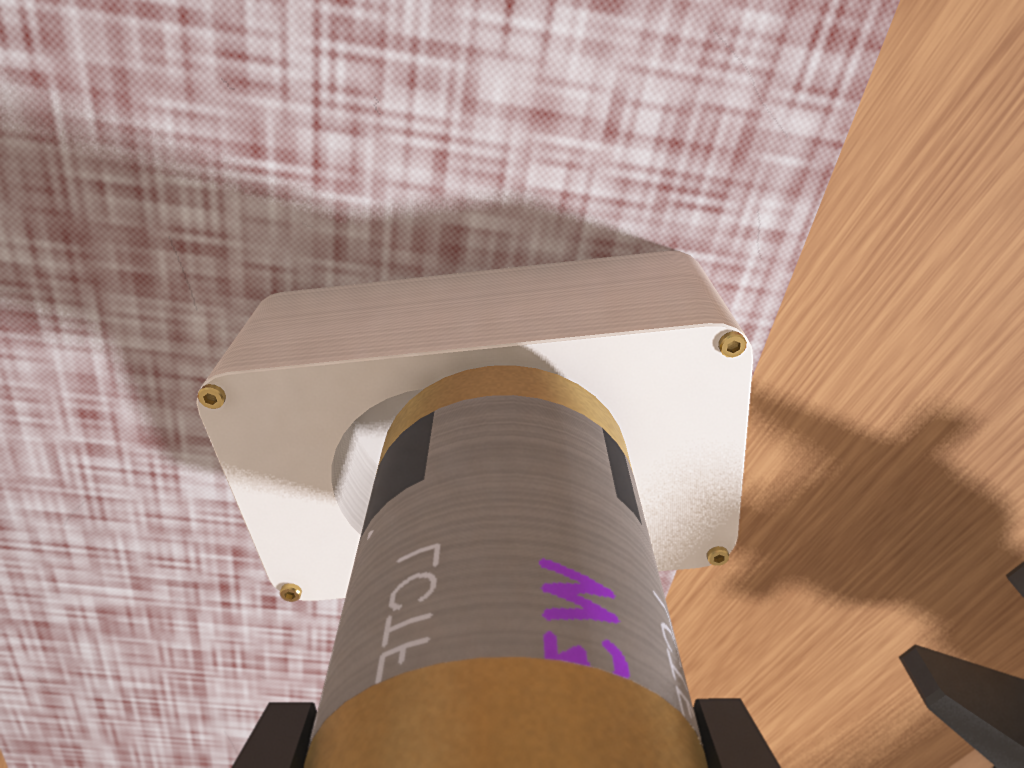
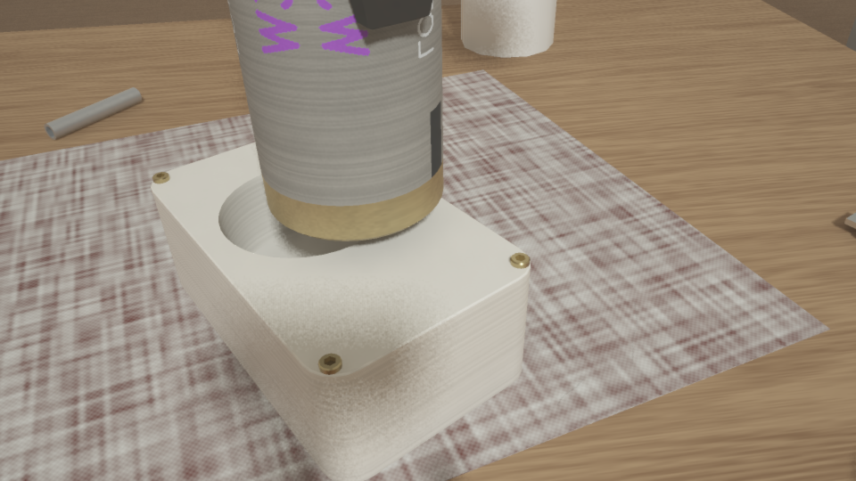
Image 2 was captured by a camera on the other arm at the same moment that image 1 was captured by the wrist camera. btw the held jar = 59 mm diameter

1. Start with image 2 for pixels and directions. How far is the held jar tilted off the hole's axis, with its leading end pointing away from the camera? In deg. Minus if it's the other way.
0

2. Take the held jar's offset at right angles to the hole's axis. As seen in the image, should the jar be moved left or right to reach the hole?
Left

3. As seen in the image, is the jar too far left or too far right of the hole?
Too far right

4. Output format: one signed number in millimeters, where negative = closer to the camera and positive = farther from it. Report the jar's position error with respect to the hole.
-9.0

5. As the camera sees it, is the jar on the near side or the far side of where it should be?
the near side

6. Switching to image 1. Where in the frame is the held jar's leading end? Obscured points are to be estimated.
(504, 466)

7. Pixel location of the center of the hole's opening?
(448, 486)

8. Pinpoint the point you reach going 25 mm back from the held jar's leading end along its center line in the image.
(504, 540)

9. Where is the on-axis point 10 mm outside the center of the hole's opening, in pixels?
(446, 512)

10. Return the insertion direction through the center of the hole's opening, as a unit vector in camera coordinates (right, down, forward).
[-0.01, -0.53, 0.85]

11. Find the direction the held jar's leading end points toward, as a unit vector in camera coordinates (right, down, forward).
[-0.01, -0.53, 0.85]

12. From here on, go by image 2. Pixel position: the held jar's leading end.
(356, 193)

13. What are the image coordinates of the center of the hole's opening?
(307, 205)

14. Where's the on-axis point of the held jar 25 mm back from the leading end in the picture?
(349, 126)

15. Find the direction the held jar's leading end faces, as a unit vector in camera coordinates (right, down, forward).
[0.02, 0.81, 0.58]

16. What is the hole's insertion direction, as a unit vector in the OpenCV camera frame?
[0.02, 0.81, 0.58]

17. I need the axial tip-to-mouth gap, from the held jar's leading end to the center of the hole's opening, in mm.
8.1 mm

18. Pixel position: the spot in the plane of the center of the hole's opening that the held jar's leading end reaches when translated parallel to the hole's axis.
(358, 213)

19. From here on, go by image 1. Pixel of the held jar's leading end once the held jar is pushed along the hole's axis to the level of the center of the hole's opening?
(504, 446)

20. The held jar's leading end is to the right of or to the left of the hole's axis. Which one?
right

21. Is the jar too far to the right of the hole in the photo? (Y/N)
Y
